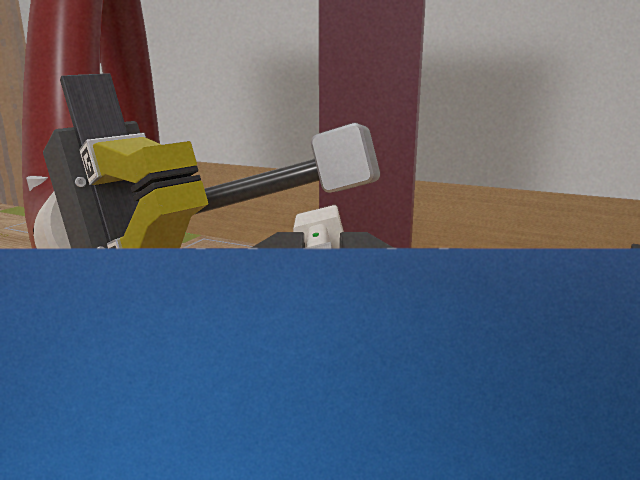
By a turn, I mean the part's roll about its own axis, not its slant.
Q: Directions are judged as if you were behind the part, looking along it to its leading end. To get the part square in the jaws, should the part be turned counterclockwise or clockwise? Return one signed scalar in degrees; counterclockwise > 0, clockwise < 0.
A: -14.3
